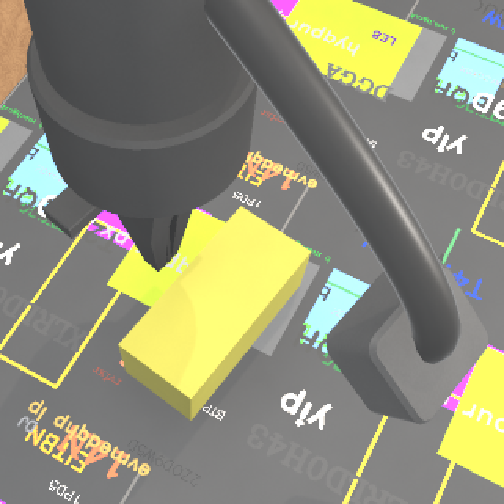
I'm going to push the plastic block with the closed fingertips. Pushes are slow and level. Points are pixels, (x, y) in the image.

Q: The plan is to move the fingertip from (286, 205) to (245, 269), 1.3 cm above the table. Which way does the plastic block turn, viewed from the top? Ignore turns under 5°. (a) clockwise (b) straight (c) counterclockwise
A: b
